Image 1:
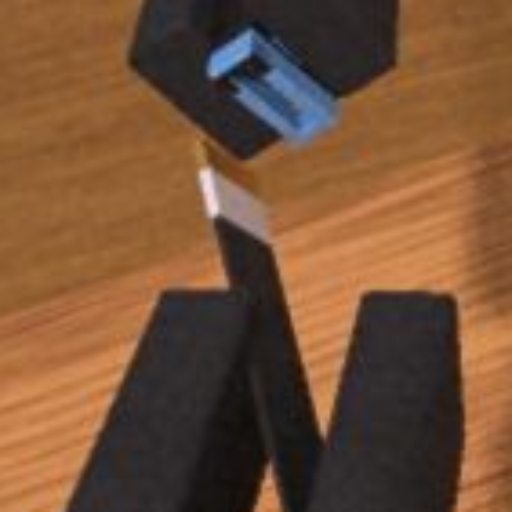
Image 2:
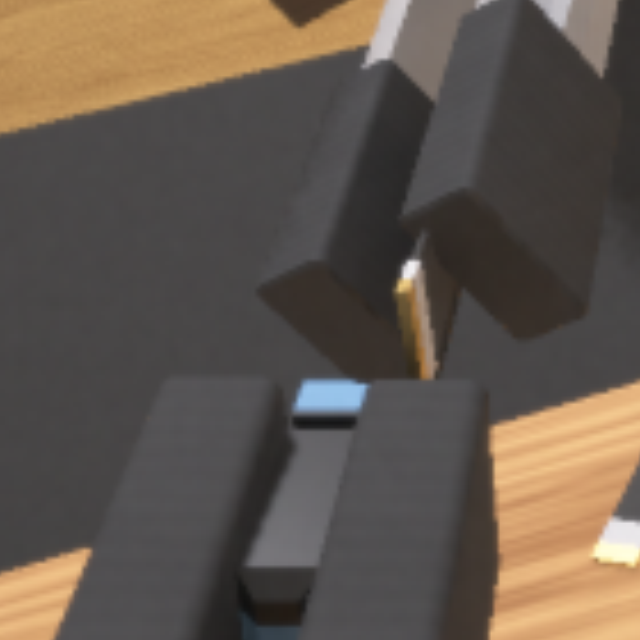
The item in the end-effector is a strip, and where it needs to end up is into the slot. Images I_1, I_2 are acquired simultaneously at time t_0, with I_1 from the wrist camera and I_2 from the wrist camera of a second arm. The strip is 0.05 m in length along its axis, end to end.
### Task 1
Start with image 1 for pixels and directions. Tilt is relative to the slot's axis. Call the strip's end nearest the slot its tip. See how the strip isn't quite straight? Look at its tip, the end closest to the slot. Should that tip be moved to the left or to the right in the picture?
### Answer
Right
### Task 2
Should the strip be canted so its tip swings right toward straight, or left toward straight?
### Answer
Right
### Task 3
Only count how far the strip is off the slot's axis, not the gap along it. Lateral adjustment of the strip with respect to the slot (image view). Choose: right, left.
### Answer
Right
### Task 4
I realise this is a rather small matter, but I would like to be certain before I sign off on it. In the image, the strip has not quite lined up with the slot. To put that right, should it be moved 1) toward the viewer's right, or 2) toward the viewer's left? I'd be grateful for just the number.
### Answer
1
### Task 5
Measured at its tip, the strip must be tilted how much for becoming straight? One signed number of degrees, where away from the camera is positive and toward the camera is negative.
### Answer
+9°
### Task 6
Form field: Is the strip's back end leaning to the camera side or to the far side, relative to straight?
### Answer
The back end leans 9° to the far side.
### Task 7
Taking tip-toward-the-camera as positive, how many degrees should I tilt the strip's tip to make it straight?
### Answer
-9 degrees
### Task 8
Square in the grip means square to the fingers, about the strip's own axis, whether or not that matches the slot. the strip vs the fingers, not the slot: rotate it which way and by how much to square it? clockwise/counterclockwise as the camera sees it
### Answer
clockwise, 22°
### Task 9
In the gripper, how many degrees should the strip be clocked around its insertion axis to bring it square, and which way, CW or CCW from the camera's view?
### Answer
22° CW
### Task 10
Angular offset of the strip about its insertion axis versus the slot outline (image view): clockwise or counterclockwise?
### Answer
clockwise
